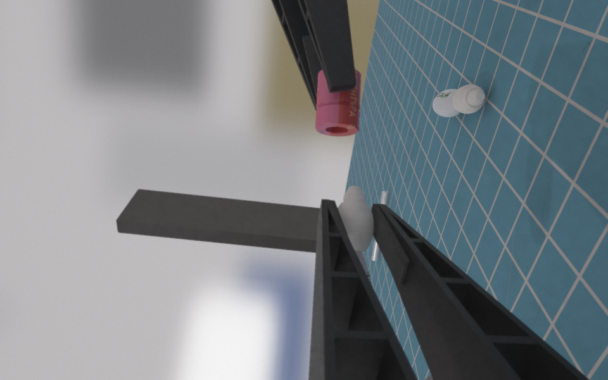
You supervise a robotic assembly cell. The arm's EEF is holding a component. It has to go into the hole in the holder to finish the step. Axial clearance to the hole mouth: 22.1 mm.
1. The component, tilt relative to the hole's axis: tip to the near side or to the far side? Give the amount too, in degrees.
0.0°
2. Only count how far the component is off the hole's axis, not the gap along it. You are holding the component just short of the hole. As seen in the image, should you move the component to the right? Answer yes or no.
No
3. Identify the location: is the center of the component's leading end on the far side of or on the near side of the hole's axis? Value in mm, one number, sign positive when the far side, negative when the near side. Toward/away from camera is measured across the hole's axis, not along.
-1.2
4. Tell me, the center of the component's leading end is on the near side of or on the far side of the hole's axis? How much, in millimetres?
Near side, 1.2 mm
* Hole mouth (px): (337, 130)
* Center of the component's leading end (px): (354, 186)
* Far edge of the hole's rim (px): (337, 133)
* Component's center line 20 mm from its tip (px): (352, 240)
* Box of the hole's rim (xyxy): [326, 126, 347, 133]
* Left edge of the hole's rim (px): (326, 130)
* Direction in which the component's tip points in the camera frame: [0.06, -0.98, 0.16]
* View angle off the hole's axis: 72.5°
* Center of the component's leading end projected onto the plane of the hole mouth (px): (357, 129)
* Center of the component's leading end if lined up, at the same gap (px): (334, 186)
